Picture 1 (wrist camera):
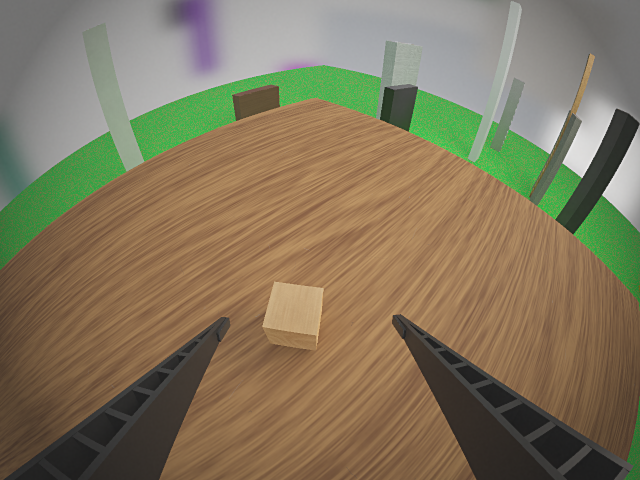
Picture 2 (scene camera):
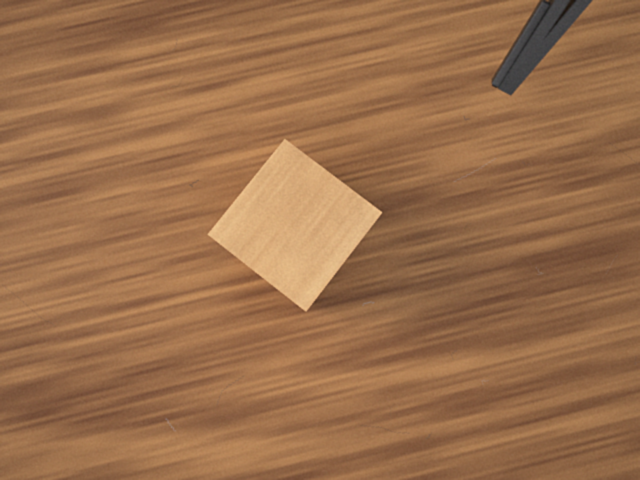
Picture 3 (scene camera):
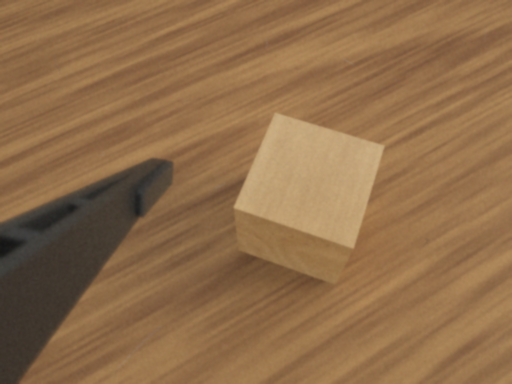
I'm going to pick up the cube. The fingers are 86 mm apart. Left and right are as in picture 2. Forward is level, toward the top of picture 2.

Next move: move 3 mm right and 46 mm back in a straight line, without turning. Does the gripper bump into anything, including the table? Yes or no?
No
